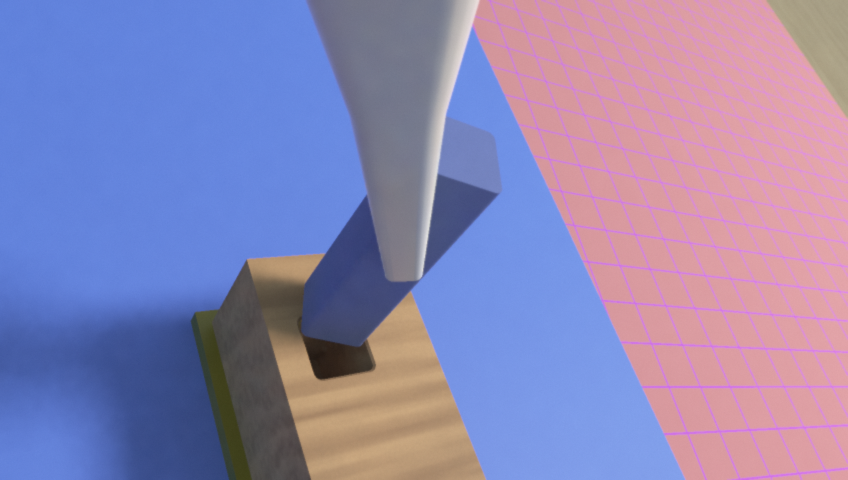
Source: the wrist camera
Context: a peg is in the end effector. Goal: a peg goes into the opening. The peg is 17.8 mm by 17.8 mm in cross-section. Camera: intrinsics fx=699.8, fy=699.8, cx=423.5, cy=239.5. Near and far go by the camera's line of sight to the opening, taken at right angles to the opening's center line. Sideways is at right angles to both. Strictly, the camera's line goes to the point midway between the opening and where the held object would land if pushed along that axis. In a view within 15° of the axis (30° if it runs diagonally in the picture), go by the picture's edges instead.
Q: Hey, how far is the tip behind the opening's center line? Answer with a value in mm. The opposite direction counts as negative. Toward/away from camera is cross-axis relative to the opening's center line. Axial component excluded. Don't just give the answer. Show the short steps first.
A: Tip at (333, 313), opening at (336, 344)
Gap along the axis ≈ 1.1 mm
Pushed straight in, it lands at (331, 315)
Its miss has a component of 18.9 px away from the viewer
Scale that way ≈ 2.98 px/mm
Offset = 18.9 / 2.98 = 6.3 mm
Final answer: 6.3
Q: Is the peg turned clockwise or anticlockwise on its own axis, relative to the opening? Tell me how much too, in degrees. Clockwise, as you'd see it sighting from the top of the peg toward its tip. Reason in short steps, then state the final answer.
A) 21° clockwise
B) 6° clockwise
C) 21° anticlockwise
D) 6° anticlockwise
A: Across its tip, its midline runs from (302, 306) to (362, 319)
Matched to the opening, that would run from (304, 317) to (360, 309)
So it's rolled about 21° clockwise
Final answer: A
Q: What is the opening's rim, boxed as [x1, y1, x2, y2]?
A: [297, 311, 375, 380]
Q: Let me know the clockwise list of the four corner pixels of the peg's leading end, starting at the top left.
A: (304, 279), (362, 293), (362, 347), (300, 335)
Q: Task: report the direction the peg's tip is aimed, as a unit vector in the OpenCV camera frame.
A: [-0.47, 0.54, 0.70]
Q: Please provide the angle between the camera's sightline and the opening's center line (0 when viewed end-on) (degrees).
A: 35°
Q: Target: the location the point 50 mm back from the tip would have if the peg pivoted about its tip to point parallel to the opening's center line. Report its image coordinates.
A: (415, 210)
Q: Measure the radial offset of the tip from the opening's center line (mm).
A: 8.9 mm
